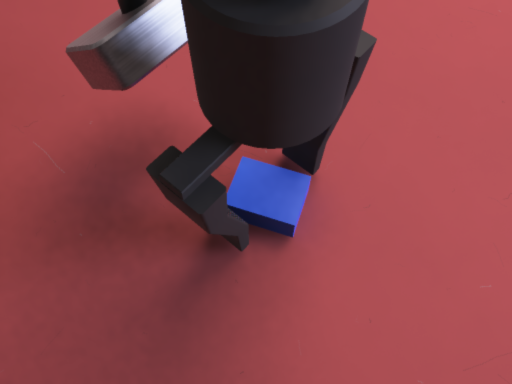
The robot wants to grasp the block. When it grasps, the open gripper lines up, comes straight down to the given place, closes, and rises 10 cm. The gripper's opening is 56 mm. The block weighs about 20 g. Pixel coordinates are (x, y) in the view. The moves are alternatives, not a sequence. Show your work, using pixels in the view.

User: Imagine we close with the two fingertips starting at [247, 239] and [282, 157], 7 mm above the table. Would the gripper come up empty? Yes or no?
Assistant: Way in: clear.
The fingers overlap it by 11 mm from their tips.
Width at the pads: 31 mm
Once gripped, the pads press on it head-on.
Weight: about 20 g
Center of mass: [267, 196], 1 mm horizontally from the middle of where it's gripped
The pads can hold that.
Answer: No

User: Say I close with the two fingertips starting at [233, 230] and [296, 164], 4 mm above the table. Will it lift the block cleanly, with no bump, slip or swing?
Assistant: Way in: clear.
The fingers overlap it by 13 mm from their tips.
Width at the pads: 40 mm
Once gripped, the pads press on it head-on.
Weight: about 20 g
Center of mass: [267, 196], 3 mm horizontally from the middle of where it's gripped
The pads can hold that.
Answer: Yes

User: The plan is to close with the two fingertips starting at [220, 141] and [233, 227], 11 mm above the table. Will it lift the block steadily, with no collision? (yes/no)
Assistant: Way in: clear.
The fingers overlap it by 6 mm from their tips.
They meet a corner or a slope.
That's too steep for friction to hold.
Answer: no

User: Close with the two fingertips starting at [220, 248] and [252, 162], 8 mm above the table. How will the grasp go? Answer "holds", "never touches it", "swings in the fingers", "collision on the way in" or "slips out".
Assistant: Way in: clear.
The fingers overlap it by 9 mm from their tips.
Width at the pads: 32 mm
Once gripped, the pads press on it head-on.
Weight: about 20 g
Center of mass: [267, 196], 14 mm horizontally from the middle of where it's gripped
The pads can hold that.
Answer: holds

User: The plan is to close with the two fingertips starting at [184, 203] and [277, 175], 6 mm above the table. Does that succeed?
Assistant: Way in: a finger hits the block at [285, 182].
Answer: No
